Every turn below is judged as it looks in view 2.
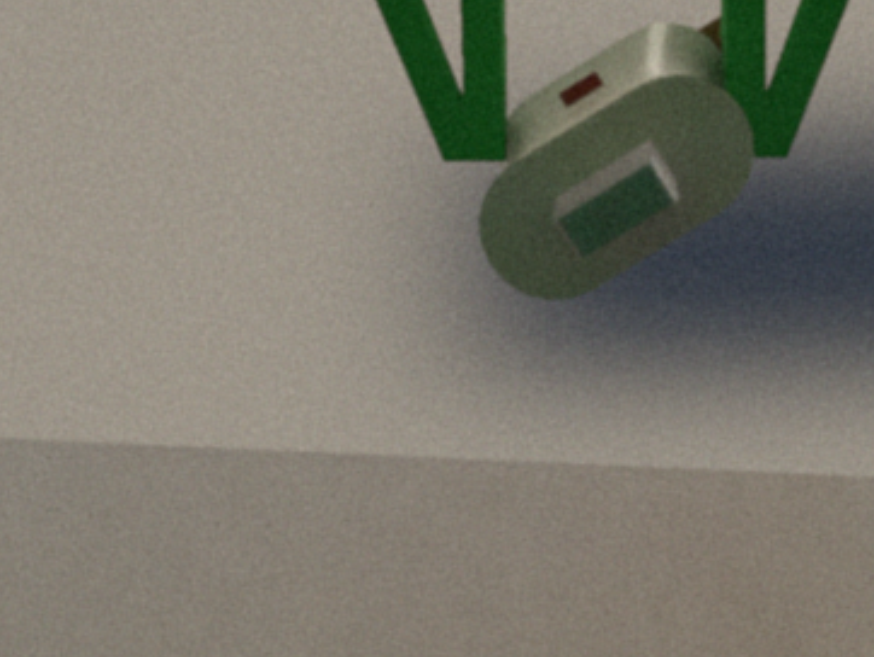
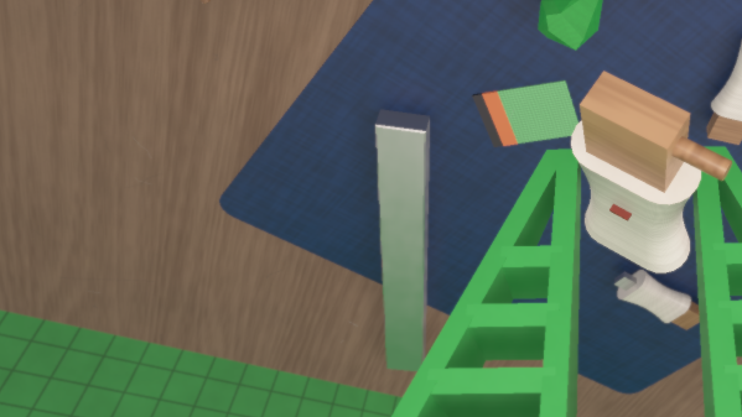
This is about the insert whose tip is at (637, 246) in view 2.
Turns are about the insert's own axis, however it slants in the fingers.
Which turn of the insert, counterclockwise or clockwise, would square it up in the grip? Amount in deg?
counterclockwise, 31°
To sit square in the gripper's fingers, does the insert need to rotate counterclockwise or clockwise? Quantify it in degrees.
counterclockwise, 31°
